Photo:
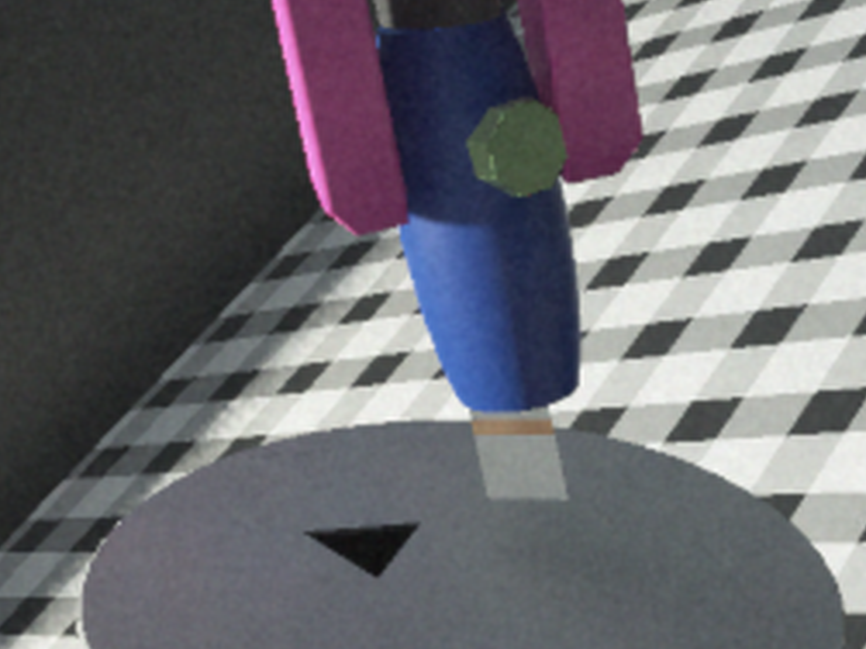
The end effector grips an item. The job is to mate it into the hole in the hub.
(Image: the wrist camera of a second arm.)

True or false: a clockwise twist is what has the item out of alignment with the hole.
False
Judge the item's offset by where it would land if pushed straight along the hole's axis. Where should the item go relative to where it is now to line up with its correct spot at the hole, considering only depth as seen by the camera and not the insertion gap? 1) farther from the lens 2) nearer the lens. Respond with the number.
2
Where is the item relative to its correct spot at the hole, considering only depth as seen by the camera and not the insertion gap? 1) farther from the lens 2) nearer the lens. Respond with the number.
1
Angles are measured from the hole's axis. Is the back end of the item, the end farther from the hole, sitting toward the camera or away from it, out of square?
Away from it
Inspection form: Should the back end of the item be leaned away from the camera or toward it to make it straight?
The back end should be leaned 6° toward the camera.
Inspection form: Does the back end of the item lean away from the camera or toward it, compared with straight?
The back end leans 6° away from the camera.
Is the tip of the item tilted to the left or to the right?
The tip is tilted to the right.
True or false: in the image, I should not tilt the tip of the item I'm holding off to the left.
False
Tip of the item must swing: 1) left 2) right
1
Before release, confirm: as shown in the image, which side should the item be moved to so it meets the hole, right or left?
Left
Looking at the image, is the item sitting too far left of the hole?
No
